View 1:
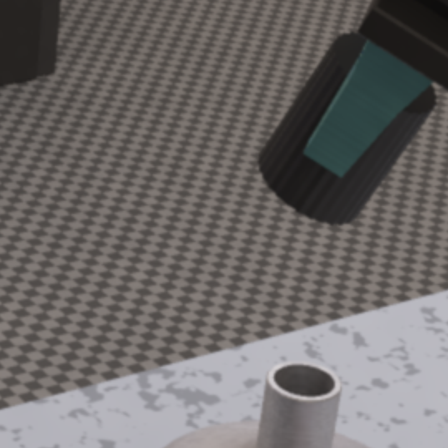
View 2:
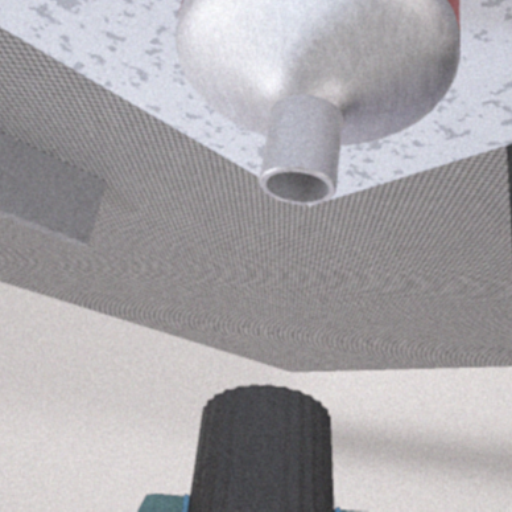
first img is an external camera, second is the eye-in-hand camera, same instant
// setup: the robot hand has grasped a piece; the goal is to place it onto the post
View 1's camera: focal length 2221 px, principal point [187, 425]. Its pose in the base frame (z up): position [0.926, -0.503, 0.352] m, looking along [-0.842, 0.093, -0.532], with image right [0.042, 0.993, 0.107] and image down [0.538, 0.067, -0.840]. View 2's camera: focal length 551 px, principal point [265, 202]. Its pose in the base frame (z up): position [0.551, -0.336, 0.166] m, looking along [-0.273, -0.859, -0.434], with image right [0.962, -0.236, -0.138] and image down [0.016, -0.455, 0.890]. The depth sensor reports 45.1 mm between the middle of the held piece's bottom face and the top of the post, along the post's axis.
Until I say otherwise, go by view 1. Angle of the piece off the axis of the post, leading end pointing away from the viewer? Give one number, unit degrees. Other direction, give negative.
+6.6

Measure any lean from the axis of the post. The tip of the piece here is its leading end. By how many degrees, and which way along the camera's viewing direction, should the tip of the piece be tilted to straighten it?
6.6° toward the camera

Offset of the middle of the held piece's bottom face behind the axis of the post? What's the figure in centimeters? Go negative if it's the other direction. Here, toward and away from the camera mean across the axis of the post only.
+0.08

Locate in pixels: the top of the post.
[304, 380]

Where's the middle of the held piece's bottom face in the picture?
[308, 184]

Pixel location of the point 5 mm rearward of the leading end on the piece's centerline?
[321, 166]

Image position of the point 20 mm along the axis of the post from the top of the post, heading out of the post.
[317, 298]

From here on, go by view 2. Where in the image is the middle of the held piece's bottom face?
[266, 419]

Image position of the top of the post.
[297, 187]

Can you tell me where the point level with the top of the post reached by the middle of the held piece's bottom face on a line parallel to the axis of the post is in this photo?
[294, 198]

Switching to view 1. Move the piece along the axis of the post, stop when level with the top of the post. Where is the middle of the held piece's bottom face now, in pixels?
[279, 374]
